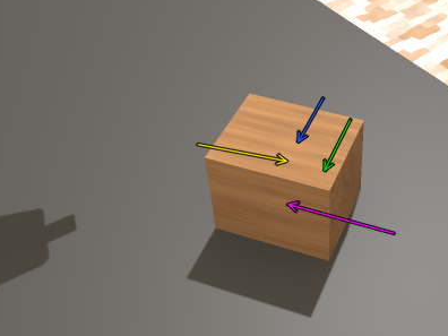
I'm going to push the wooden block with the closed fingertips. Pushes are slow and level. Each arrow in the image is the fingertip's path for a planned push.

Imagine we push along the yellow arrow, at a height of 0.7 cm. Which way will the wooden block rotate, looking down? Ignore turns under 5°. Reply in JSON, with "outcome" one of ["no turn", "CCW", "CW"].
{"outcome": "CW"}
